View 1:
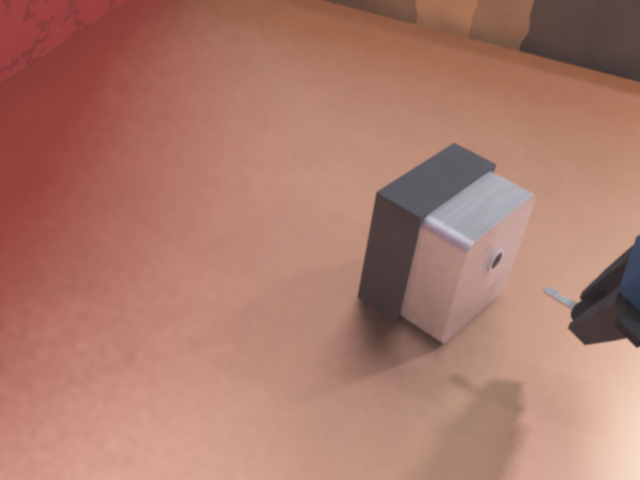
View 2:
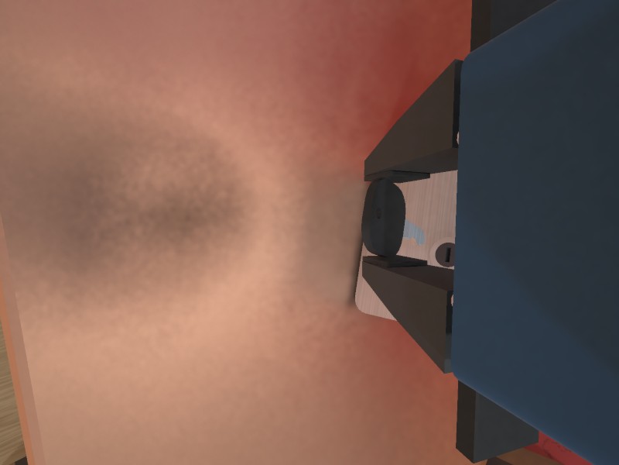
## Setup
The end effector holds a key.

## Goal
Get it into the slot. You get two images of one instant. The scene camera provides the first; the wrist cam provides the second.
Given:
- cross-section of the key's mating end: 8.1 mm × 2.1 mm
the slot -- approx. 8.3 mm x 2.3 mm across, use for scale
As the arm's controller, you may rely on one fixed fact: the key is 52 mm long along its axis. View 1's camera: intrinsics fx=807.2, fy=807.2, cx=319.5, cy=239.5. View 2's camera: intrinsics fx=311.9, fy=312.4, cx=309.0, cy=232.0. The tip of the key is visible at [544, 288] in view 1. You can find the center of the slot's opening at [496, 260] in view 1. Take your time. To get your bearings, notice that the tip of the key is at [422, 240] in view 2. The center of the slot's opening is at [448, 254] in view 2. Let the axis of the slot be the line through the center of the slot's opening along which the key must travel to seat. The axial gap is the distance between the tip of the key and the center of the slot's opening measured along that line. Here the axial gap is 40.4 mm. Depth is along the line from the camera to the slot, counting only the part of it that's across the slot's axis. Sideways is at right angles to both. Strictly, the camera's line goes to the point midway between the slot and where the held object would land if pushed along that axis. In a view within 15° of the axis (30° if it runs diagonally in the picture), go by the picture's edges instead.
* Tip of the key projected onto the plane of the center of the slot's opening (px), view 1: [496, 260]
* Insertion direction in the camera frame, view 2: [0.63, 0.22, 0.75]

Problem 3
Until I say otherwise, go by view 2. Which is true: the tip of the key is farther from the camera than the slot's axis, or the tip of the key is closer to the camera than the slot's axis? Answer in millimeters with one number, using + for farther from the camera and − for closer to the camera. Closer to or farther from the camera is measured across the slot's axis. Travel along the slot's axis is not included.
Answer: 0.0
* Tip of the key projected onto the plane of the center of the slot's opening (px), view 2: [448, 254]
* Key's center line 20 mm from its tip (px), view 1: [568, 302]
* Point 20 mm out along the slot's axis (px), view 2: [436, 248]
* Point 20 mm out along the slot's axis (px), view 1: [519, 274]
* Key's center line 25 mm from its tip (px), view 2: [400, 227]

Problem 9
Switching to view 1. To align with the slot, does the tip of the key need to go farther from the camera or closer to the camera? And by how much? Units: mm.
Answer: 0.0 mm

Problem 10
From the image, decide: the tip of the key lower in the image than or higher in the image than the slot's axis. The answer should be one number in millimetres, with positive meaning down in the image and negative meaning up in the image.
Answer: 0.0
